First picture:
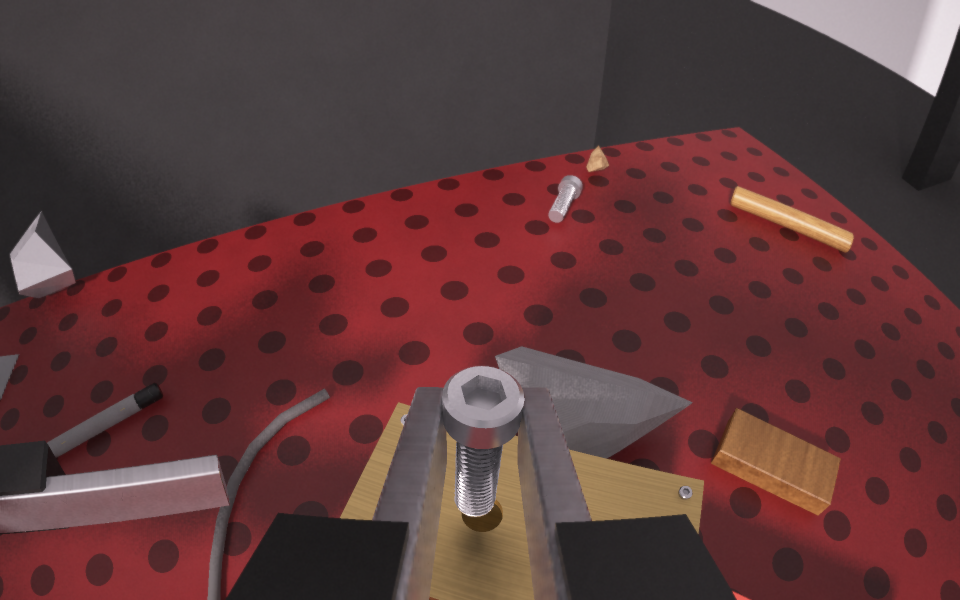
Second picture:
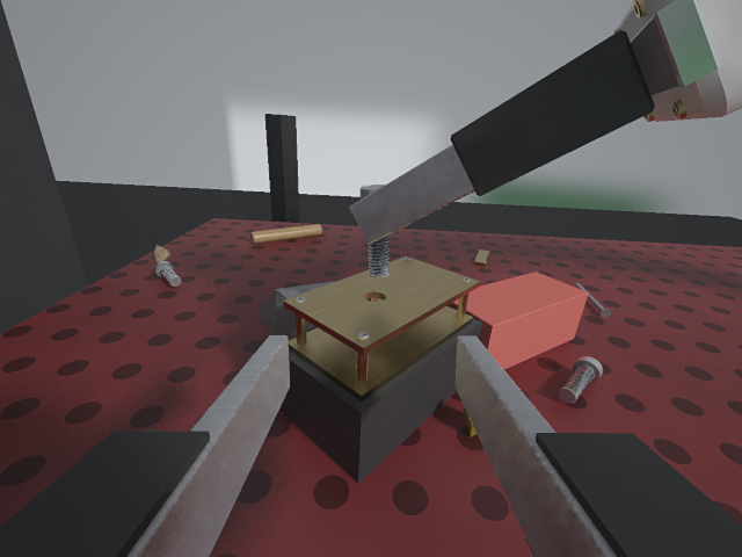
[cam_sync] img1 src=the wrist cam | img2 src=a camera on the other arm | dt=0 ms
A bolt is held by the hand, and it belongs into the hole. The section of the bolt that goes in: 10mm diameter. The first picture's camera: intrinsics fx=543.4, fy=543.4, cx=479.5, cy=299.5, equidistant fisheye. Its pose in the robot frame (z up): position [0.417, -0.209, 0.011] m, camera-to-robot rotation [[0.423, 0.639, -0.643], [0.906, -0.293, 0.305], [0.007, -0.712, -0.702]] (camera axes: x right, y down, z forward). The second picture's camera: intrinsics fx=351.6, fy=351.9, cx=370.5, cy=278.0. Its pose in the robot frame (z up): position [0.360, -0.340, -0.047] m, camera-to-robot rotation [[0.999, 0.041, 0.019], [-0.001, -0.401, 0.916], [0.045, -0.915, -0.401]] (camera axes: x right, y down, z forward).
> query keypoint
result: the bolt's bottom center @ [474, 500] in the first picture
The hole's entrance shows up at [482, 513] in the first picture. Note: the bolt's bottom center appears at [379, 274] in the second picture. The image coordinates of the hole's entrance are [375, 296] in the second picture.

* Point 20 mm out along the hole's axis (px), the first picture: [483, 480]
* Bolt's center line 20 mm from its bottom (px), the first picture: [478, 454]
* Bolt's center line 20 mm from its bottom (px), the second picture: [378, 232]
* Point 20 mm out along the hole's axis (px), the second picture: [377, 259]
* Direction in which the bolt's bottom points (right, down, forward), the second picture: [0.02, 0.94, 0.33]
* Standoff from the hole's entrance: 13 mm
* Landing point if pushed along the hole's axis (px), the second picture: [377, 299]
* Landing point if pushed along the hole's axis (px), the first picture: [474, 520]
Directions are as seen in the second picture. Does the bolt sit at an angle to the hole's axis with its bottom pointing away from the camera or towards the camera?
Towards
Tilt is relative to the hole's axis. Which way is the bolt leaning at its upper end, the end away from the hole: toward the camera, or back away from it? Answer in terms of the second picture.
Back away from it
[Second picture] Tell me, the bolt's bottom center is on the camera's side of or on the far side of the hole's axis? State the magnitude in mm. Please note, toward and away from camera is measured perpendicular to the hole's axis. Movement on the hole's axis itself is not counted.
3 mm to the camera's side
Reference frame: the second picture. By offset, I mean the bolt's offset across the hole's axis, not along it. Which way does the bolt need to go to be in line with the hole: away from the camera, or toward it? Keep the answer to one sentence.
It needs to go away from the camera.
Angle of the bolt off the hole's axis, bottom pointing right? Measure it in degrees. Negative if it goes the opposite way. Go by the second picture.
4
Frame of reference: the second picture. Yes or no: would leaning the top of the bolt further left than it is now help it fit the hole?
no
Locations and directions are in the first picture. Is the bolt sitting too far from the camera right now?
No
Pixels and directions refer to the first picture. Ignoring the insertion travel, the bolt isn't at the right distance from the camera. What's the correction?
Move it farther from the camera.
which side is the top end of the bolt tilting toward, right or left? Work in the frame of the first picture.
right
